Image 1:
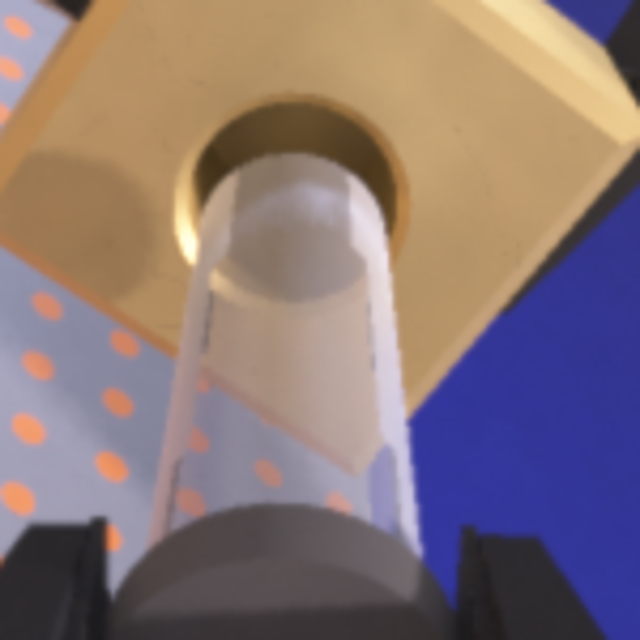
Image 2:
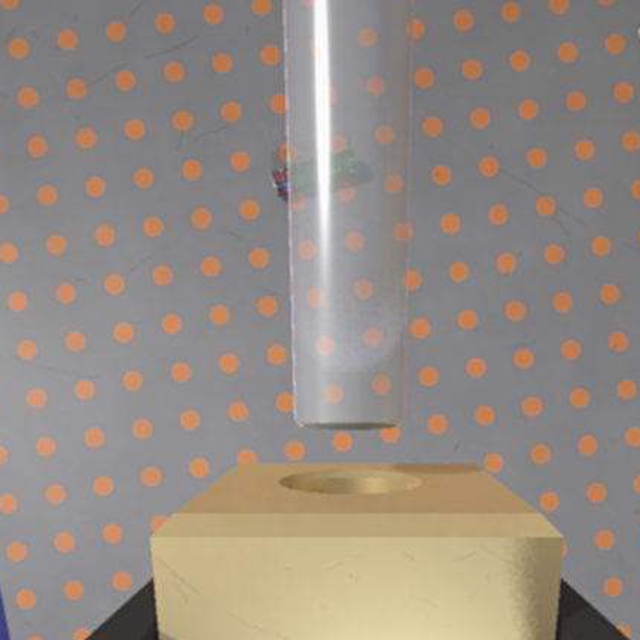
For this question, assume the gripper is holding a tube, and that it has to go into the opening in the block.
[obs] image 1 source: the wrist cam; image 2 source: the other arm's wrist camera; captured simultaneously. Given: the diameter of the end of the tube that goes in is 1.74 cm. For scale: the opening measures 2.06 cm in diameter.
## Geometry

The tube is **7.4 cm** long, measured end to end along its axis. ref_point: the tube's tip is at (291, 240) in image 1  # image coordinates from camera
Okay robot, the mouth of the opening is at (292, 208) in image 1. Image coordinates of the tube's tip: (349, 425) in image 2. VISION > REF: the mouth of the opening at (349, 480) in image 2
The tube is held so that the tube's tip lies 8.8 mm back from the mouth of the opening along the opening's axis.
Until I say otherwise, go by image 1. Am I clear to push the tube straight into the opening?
Yes. It's lined up and straight, so push it straight in.
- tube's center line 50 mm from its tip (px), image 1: (284, 504)
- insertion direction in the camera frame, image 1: [0.01, -0.47, 0.88]
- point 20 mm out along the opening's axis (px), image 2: (349, 351)
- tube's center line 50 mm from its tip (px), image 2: (348, 53)
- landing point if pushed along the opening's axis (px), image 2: (349, 480)
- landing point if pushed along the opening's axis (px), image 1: (292, 208)
